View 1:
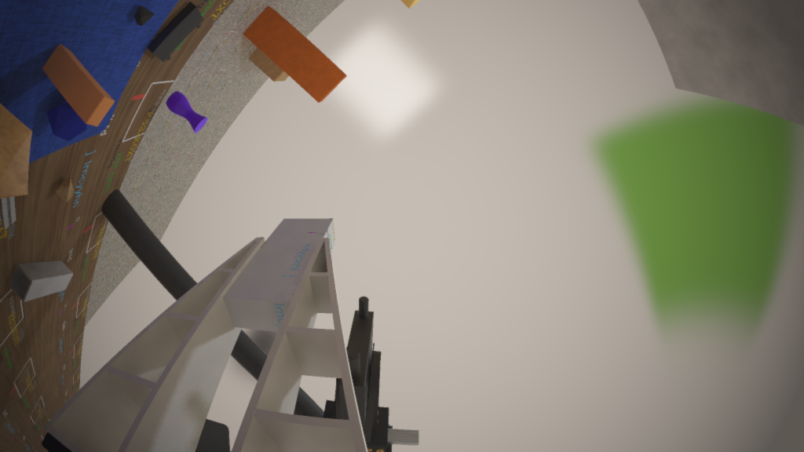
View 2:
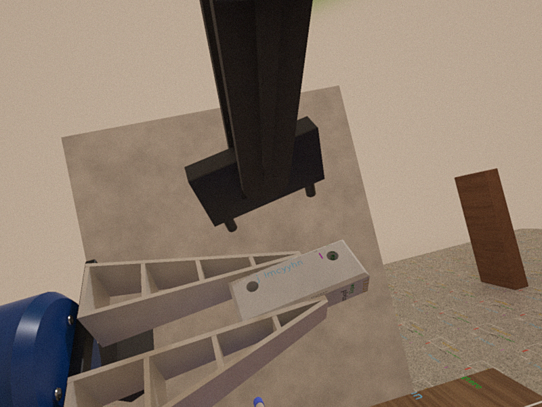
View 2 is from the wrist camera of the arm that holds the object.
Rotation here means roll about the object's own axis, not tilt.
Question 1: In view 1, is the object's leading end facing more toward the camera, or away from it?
toward
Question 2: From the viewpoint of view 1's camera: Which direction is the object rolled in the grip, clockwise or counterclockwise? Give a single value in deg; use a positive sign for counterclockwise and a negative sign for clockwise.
-0.1
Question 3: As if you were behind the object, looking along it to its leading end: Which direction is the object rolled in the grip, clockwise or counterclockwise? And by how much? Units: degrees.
counterclockwise, 0.1 degrees
